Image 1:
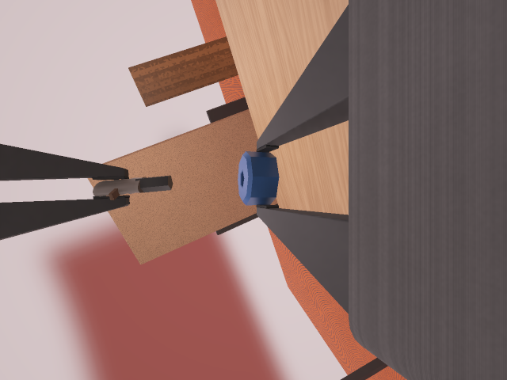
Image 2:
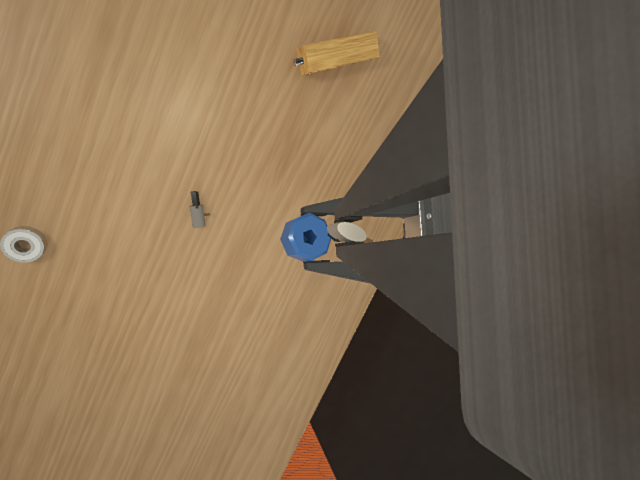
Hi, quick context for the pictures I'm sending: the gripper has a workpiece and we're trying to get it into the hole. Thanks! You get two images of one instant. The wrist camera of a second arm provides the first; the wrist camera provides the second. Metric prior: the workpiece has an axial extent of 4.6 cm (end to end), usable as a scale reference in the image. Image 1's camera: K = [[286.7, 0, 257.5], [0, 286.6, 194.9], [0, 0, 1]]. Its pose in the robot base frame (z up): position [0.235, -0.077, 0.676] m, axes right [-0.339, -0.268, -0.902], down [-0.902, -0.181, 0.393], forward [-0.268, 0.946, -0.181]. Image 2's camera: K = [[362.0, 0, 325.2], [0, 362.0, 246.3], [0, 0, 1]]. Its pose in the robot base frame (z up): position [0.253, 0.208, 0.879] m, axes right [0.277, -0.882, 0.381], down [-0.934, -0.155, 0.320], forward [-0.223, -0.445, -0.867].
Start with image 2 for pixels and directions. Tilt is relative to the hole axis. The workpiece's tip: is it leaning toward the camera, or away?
away
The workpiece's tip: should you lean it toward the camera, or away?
toward
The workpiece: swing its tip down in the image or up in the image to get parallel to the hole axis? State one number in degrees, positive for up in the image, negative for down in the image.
-1
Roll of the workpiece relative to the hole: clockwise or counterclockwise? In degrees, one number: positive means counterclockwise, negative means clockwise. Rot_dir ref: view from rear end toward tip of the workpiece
-25
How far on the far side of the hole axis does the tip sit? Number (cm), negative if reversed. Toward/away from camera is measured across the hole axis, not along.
-0.46
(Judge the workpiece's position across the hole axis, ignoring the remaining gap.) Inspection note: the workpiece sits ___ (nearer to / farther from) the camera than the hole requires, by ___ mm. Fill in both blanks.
Nearer to, 4.6 mm
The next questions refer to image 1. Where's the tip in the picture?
(170, 182)
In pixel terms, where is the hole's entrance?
(241, 179)
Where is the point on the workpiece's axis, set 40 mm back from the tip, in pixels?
(108, 188)
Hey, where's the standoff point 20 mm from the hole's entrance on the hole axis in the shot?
(211, 178)
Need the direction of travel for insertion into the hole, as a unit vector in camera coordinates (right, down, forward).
[0.96, 0.00, 0.27]
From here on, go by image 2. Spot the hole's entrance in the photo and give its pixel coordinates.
(309, 237)
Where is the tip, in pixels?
(335, 233)
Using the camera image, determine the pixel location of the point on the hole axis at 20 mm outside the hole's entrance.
(322, 233)
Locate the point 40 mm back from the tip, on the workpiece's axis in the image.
(349, 232)
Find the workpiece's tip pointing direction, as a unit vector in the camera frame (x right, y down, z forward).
[-0.15, -0.02, 0.99]
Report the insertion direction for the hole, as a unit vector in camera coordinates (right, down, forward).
[-0.46, 0.08, 0.88]
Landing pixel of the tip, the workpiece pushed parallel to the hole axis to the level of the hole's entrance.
(304, 240)
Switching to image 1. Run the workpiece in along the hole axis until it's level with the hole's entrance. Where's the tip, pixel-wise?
(240, 183)
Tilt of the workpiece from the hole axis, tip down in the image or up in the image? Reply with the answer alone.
Up
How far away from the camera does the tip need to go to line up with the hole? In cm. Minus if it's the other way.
-0.41
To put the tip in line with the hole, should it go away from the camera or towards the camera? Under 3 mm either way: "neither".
Towards
